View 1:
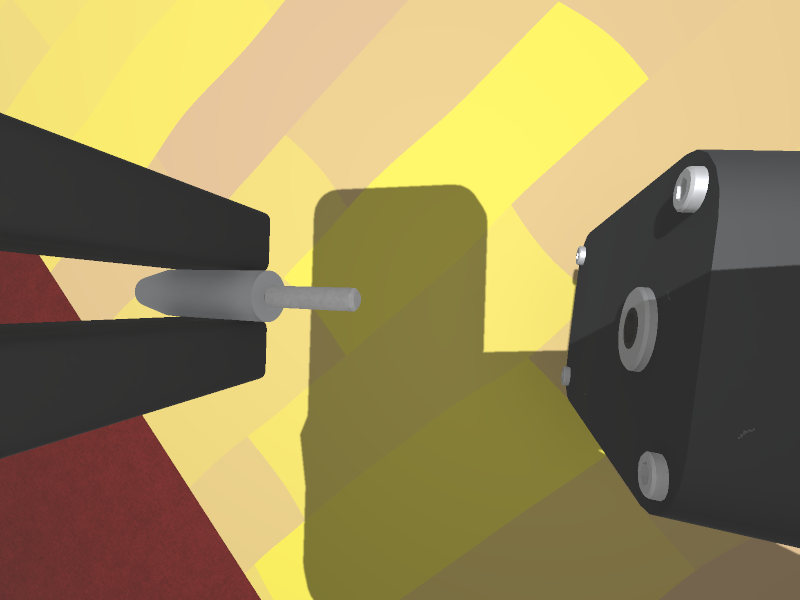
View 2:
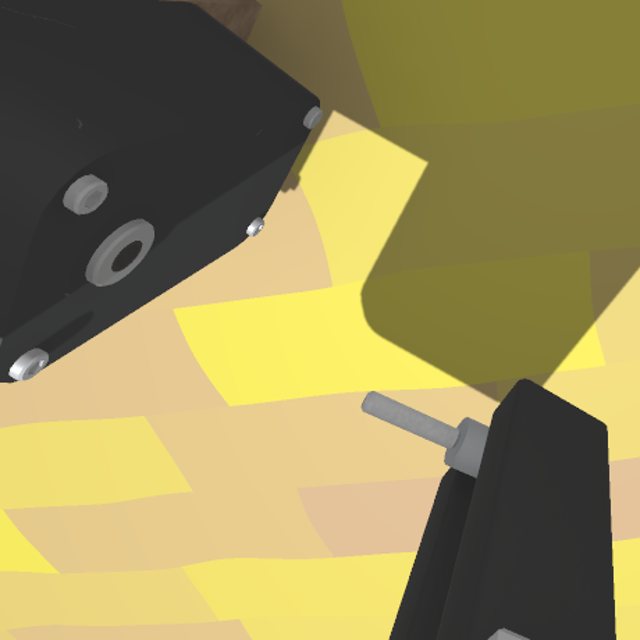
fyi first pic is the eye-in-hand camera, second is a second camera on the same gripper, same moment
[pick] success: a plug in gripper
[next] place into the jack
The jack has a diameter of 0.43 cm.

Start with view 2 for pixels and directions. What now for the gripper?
Tilt the plug's back end 7° down in the image, pivoting on its tip. Shift the plug 1 mm farther from the camera. Then push it straight in.
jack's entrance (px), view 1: (630, 328)
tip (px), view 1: (357, 299)
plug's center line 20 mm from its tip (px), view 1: (260, 296)
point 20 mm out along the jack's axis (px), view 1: (488, 311)
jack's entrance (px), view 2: (127, 256)
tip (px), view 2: (364, 399)
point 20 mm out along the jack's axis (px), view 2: (248, 330)
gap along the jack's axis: 42 mm
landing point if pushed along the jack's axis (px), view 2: (125, 254)
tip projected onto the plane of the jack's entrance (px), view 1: (631, 333)
